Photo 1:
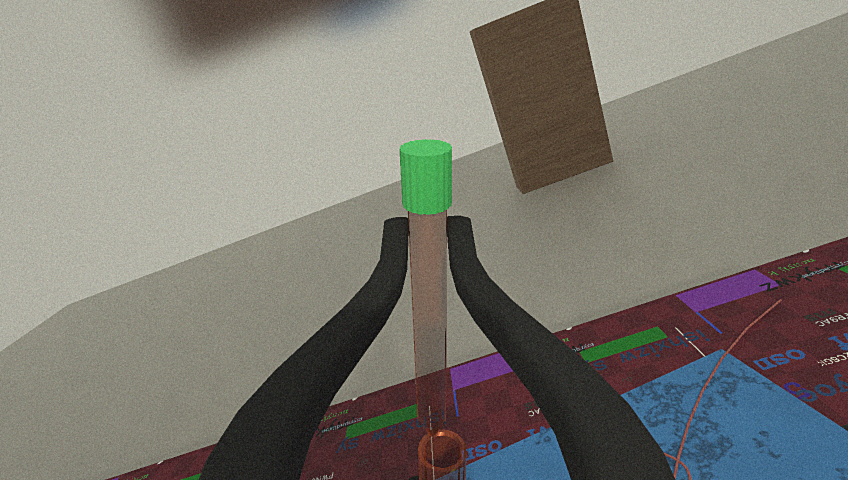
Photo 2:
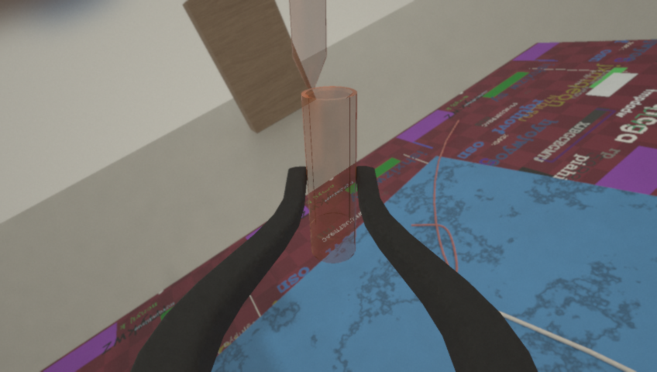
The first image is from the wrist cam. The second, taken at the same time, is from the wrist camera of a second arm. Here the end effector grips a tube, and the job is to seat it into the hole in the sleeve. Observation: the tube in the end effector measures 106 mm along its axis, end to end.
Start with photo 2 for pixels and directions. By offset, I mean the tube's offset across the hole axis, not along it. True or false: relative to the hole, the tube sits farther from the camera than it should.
True

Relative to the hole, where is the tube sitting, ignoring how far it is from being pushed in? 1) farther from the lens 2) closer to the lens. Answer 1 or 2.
1

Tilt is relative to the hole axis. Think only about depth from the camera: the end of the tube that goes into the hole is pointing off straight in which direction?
Away from the camera

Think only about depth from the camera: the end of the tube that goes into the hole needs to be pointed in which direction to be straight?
Toward the camera

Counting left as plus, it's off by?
5.5 mm

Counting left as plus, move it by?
-5.5 mm
